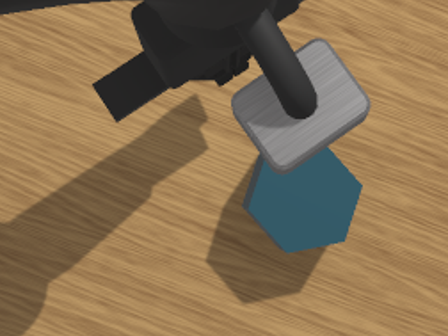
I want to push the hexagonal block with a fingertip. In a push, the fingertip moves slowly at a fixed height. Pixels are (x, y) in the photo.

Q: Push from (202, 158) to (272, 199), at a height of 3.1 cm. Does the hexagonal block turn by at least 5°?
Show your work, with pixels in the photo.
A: In the photo, it goes mostly right.
The center of mass is at (300, 196).
The push's line passes below the center of mass.
Pushing right, below the center of mass, turns it counterclockwise.
Answer: Yes
